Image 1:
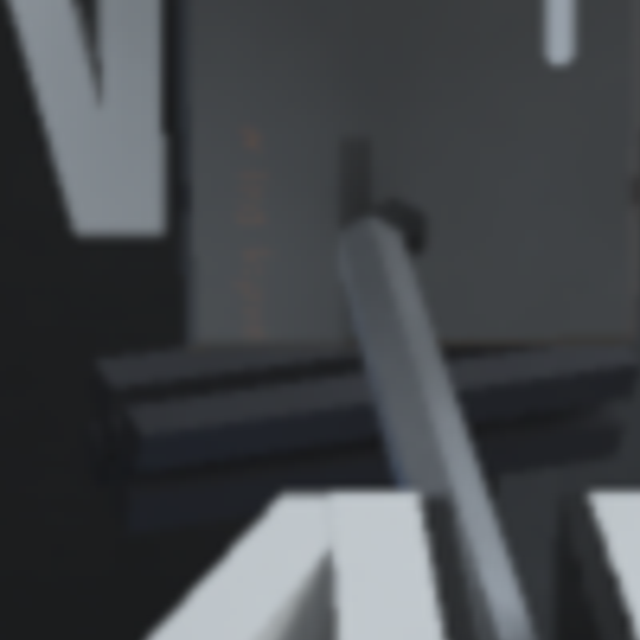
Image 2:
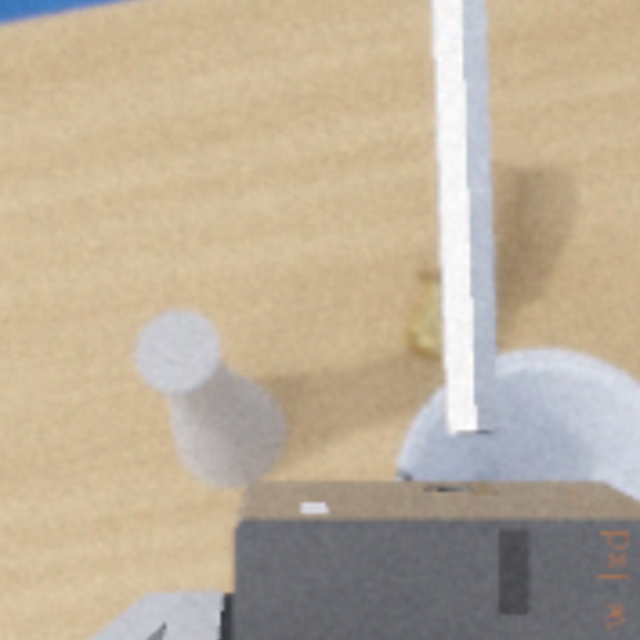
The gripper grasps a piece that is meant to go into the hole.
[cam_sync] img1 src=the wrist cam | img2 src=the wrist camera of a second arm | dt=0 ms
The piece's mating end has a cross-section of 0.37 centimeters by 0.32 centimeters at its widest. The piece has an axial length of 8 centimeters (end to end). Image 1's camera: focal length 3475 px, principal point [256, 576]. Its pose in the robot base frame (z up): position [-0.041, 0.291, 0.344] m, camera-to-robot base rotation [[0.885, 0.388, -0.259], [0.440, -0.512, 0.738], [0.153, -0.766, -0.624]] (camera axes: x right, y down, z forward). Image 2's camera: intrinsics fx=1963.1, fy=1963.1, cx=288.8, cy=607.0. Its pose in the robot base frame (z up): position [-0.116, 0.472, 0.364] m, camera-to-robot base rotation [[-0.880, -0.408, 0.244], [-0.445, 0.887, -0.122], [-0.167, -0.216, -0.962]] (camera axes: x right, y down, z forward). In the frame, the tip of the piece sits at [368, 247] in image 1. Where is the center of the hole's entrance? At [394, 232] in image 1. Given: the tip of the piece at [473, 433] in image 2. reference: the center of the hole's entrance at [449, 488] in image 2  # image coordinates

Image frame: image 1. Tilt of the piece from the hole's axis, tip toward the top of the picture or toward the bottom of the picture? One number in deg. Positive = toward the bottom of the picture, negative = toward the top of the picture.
-2
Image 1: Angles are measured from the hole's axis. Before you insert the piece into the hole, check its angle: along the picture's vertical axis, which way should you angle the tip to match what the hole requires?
Down
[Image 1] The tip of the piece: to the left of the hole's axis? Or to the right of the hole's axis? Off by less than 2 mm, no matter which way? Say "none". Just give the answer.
none
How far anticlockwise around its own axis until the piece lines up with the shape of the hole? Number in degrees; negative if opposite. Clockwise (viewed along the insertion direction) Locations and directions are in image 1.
1
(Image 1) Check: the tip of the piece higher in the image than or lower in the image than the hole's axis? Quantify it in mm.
0 mm
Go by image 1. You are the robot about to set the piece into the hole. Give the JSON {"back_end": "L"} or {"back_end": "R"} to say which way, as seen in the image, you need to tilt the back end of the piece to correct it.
{"back_end": "L"}
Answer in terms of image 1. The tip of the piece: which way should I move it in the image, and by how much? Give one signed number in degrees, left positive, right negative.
-3°
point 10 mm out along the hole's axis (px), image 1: [401, 274]
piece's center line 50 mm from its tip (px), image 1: [463, 566]
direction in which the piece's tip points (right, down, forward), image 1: [-0.05, -0.35, 0.94]
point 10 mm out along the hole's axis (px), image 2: [450, 334]
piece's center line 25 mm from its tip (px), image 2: [460, 39]
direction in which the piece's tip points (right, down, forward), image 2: [0.04, 0.99, 0.11]
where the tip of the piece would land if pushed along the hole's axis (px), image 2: [472, 488]
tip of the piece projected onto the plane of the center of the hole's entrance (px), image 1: [366, 232]
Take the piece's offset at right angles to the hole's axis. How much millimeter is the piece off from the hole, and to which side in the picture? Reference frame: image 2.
2 mm to the right
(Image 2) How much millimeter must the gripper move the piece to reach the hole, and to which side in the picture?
2 mm to the left
